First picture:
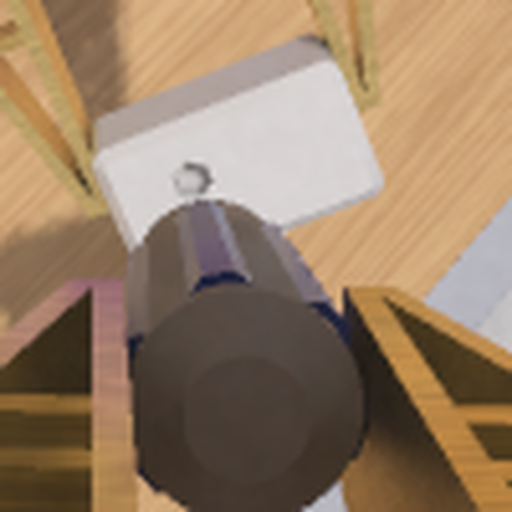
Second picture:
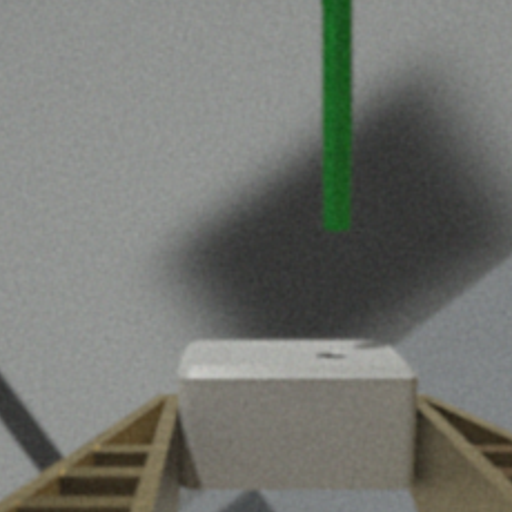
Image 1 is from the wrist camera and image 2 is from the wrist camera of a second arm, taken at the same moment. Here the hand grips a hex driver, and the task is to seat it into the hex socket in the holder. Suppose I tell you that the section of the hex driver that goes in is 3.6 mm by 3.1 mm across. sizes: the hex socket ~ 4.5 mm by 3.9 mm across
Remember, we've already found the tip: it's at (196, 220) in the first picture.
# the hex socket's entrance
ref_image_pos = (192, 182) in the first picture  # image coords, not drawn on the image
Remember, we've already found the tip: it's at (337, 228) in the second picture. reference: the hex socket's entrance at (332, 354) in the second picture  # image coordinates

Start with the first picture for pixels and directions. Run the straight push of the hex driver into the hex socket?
No. Tilt the hex driver's tail end 13 deg to the far side, pivoting on its tip. Roll it 19 deg counterclockwise, as seen from its tail end. Move the hex driver 1 mm to the far side. Then guide it straight in.
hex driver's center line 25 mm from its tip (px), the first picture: (203, 249)
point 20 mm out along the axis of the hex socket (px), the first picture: (203, 240)
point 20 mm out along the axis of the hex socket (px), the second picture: (336, 202)
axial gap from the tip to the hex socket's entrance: 17 mm
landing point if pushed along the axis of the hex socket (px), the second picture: (334, 356)
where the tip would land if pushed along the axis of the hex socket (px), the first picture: (188, 172)
